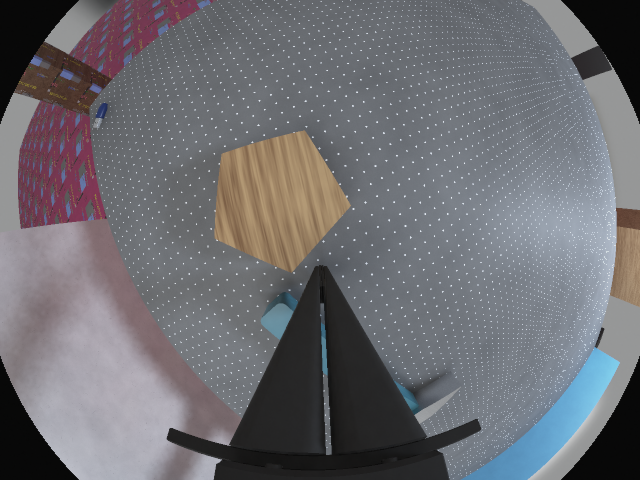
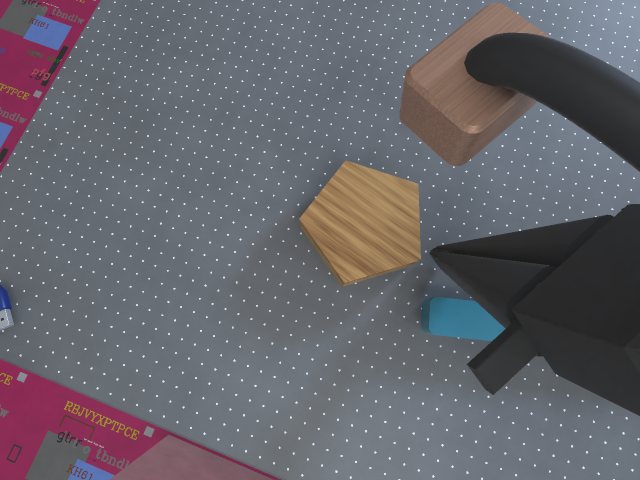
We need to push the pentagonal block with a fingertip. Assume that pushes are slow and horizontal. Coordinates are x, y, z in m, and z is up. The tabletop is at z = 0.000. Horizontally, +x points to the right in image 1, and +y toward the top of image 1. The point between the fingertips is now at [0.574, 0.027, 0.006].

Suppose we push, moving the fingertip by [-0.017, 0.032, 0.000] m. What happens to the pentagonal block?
It slides along with almost no turn.

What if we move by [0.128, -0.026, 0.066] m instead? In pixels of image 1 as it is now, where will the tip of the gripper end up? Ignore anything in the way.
[515, 326]
